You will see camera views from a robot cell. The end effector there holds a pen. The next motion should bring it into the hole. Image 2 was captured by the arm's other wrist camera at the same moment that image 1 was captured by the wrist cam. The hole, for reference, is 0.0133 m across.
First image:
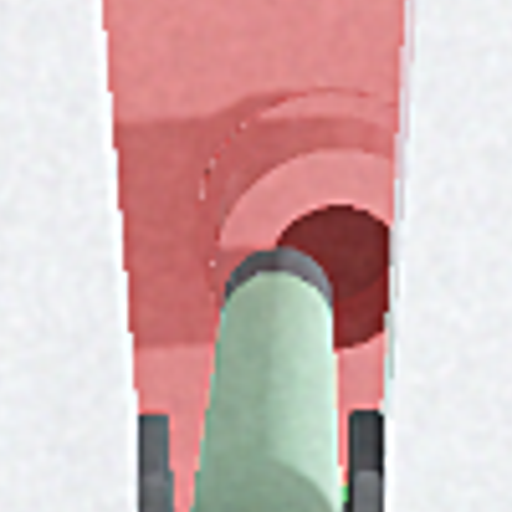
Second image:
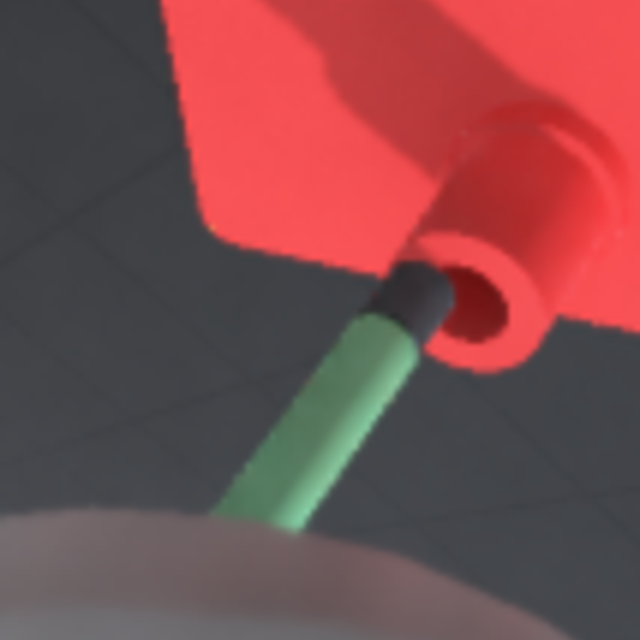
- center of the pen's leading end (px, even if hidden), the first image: (277, 299)
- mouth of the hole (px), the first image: (337, 278)
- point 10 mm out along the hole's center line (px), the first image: (341, 302)
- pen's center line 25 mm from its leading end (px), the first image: (273, 364)
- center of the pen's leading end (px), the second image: (424, 285)
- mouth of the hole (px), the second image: (462, 304)
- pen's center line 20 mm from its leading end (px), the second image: (356, 380)
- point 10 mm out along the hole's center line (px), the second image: (430, 353)
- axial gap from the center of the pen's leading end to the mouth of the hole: 0 mm
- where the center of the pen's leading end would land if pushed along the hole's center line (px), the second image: (425, 284)
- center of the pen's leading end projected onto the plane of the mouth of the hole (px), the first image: (277, 298)
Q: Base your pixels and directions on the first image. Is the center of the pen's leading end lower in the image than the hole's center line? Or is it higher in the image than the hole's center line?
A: lower
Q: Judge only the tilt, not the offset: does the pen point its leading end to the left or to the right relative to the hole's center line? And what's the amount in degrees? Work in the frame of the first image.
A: right, 1 degree
